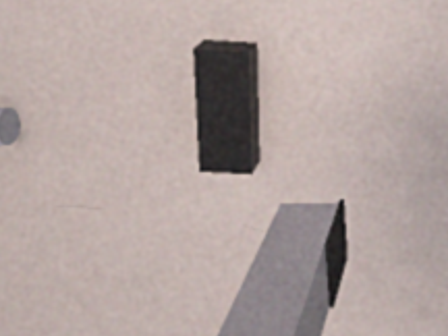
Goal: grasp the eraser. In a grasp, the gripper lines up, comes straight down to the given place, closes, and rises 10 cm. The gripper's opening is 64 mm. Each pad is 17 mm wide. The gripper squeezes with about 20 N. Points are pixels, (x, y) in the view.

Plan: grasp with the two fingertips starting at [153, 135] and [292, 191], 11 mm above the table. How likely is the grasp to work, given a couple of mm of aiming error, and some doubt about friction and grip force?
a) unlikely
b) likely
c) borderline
c
